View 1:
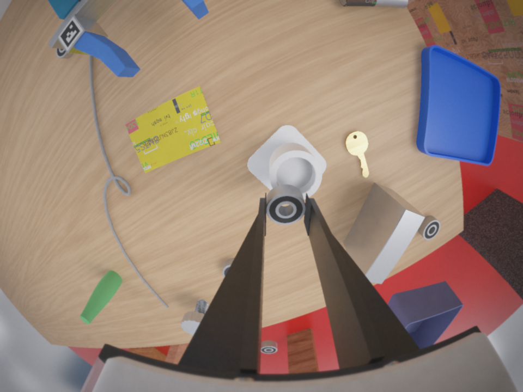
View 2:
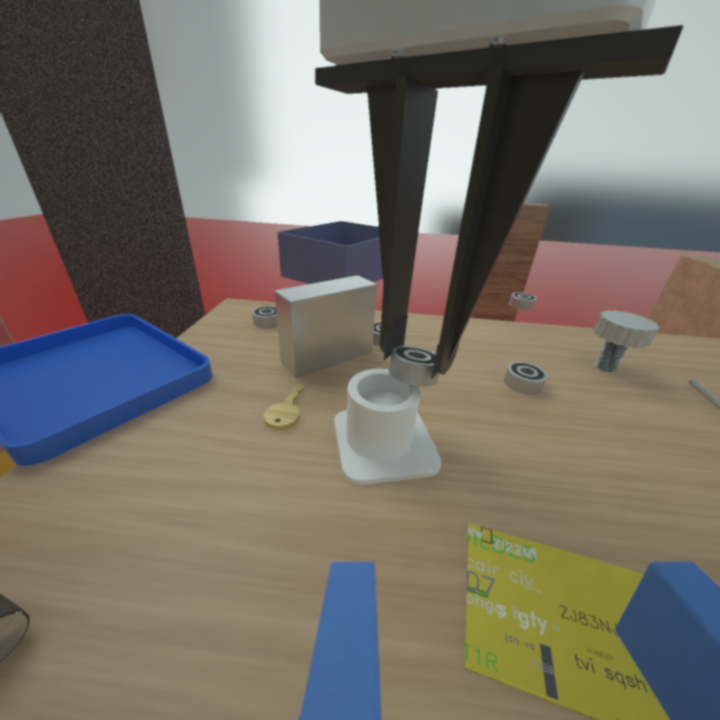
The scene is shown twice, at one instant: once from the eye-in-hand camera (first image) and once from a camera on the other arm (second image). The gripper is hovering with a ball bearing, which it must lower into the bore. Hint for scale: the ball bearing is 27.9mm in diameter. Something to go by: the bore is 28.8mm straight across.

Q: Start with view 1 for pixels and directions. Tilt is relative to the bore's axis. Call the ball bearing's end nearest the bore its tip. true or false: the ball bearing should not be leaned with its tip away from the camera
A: false
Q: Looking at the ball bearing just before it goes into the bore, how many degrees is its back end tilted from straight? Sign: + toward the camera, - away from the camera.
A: -10°
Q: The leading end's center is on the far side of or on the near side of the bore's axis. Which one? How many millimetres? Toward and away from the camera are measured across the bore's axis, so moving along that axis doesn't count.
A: 15.0 mm to the far side
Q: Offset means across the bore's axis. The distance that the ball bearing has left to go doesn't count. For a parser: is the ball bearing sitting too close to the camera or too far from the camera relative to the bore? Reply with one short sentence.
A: It is too far from the camera.
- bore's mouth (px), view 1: (296, 176)
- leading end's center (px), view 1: (284, 200)
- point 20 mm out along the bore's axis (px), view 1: (299, 186)
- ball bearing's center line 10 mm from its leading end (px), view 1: (285, 208)
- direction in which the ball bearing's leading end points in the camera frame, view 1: [0.01, -0.55, 0.84]
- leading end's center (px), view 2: (413, 374)
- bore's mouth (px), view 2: (383, 388)
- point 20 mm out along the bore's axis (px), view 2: (387, 356)
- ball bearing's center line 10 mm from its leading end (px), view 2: (416, 358)
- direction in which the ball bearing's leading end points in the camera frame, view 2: [-0.14, 0.92, 0.37]
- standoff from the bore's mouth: 2.6 mm
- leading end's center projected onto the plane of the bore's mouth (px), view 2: (412, 378)
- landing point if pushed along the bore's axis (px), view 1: (284, 199)
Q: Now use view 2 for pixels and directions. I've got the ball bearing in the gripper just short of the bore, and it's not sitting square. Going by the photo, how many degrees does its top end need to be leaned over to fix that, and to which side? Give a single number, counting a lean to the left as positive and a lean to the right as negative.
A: 4°
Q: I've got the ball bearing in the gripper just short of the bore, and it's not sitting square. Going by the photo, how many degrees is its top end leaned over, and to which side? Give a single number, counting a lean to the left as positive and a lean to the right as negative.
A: -4°
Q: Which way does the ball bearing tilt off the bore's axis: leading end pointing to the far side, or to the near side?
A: near side
